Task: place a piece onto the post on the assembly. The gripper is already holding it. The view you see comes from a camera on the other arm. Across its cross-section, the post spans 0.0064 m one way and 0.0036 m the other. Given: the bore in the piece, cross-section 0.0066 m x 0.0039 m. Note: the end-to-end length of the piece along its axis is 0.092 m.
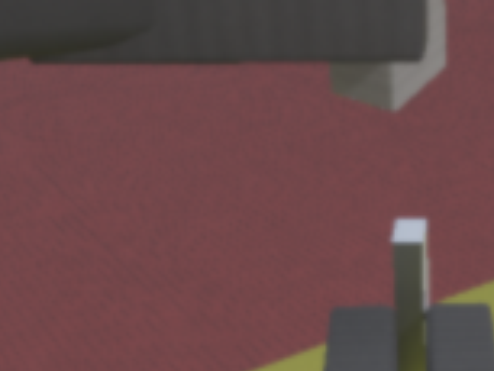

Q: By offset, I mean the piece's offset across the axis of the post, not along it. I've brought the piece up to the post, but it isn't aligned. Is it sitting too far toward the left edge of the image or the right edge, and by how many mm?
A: The left edge, 1.6 mm
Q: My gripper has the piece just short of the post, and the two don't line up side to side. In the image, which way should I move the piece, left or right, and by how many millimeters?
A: Right, 1.6 mm
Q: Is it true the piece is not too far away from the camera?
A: Yes
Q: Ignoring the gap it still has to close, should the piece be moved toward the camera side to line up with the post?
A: No
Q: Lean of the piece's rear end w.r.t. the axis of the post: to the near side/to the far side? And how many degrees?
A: 13° to the near side
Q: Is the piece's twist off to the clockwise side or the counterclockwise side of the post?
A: clockwise
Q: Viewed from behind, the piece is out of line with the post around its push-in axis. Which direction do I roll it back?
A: Counterclockwise
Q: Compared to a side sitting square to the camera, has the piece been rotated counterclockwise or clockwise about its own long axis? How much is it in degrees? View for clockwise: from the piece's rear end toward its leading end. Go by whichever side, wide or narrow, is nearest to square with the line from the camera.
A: 34° clockwise
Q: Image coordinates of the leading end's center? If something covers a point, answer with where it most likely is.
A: (389,79)
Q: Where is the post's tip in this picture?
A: (409,230)
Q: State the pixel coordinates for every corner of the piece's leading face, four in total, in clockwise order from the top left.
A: (329,94), (384,47), (448,65), (394,114)
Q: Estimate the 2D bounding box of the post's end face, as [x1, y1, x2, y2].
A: [392, 219, 425, 241]
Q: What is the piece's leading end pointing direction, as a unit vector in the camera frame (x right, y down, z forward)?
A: [0.04, 0.77, 0.64]
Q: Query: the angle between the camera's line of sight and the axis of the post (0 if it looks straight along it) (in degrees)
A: 65
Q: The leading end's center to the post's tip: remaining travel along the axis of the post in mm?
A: 20.2 mm
